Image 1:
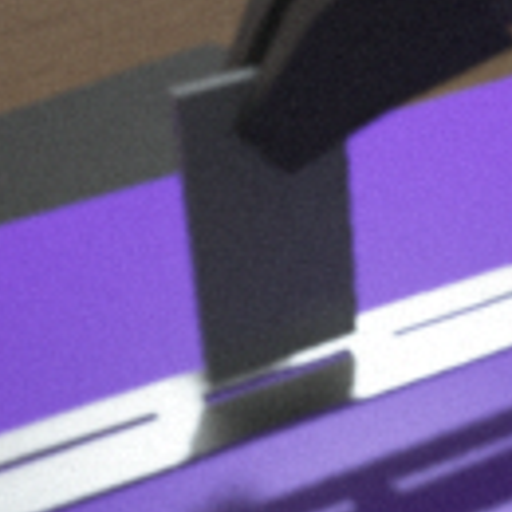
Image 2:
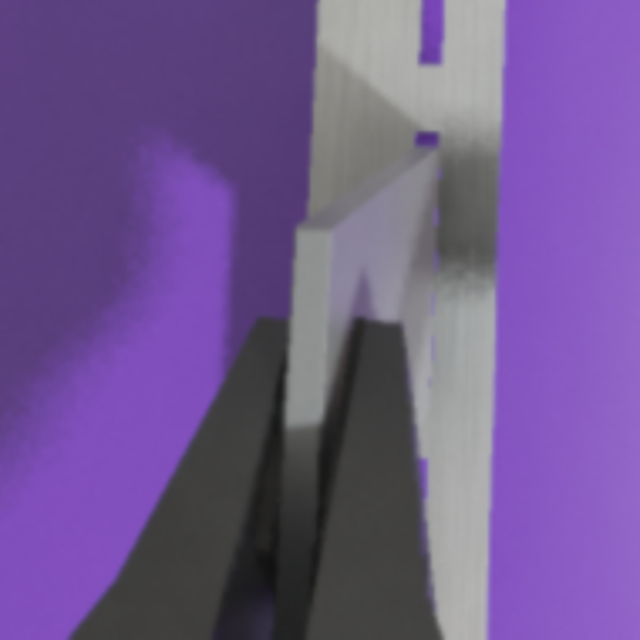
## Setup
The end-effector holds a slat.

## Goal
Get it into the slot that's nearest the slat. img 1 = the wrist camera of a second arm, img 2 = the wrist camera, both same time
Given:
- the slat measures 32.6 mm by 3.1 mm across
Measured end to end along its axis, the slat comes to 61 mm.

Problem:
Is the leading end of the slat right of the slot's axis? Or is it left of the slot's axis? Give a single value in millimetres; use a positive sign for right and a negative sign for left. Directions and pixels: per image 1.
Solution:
+1.0
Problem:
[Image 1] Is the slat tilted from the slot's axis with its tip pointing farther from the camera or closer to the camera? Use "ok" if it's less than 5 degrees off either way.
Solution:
ok
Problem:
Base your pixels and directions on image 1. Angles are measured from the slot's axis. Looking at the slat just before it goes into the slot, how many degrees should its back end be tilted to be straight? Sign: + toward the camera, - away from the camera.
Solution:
-2°
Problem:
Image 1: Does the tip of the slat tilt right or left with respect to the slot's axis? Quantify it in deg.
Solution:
right, 1 degree
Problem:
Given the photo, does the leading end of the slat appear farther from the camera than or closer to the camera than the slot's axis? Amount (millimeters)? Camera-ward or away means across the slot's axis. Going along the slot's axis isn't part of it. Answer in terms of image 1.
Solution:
farther, 1.0 mm
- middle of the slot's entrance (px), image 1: (279, 373)
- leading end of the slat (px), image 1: (283, 357)
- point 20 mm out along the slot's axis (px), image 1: (272, 284)
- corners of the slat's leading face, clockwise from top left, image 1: (204, 381), (352, 328), (359, 335), (211, 388)
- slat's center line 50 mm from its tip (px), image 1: (262, 124)
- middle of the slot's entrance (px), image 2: (423, 257)
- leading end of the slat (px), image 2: (423, 273)
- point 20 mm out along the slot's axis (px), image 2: (400, 297)
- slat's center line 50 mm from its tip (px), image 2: (332, 397)
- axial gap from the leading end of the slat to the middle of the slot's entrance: 3.0 mm
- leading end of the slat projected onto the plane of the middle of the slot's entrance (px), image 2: (426, 267)
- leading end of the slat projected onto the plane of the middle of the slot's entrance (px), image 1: (284, 370)
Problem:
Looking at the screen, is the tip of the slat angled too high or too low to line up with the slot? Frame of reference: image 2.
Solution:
Too low
